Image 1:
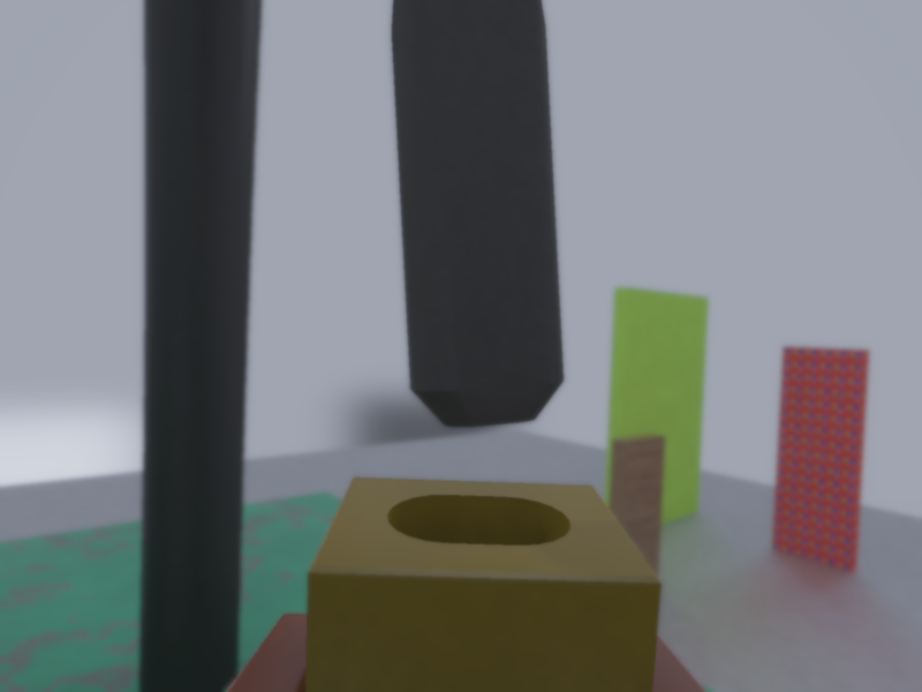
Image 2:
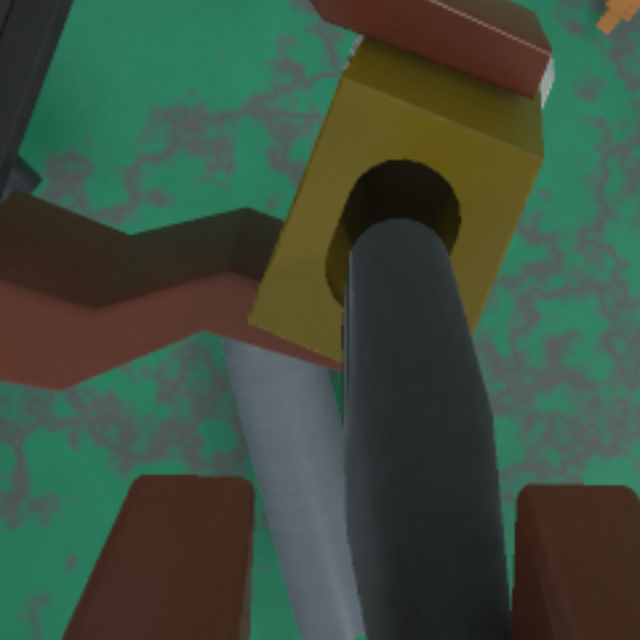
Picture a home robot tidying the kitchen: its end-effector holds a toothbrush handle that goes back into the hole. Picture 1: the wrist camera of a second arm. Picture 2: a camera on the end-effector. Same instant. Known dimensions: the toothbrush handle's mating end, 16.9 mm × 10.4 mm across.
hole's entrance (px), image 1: (478, 517)
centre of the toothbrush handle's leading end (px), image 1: (490, 422)
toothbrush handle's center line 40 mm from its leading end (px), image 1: (470, 45)
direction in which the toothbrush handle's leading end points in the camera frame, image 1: [0.05, 1.00, 0.01]
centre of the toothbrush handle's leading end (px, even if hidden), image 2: (394, 288)
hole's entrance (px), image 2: (392, 242)
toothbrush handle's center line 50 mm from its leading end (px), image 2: (428, 533)
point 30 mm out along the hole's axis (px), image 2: (360, 357)
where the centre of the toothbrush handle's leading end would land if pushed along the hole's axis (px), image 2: (402, 254)
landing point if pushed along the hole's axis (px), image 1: (485, 512)

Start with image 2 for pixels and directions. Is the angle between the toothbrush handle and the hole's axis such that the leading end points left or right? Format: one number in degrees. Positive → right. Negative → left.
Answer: -7

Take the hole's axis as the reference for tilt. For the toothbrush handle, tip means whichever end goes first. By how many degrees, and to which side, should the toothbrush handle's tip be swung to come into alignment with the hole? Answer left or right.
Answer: 7 degrees, right

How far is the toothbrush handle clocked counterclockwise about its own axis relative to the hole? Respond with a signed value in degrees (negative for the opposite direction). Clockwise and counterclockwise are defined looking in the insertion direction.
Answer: 16

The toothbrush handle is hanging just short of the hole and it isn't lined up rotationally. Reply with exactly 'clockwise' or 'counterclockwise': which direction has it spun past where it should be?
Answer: counterclockwise

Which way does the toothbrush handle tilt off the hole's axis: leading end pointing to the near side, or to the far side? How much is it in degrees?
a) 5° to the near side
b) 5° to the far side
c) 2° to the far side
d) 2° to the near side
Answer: b

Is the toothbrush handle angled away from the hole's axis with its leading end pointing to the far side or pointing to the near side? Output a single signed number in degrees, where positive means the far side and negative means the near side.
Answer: 5

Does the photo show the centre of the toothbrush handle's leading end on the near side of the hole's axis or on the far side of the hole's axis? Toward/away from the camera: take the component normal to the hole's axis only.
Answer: far side

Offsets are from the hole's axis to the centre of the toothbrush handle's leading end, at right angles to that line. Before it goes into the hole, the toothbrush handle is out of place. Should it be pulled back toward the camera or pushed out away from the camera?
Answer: Pulled back
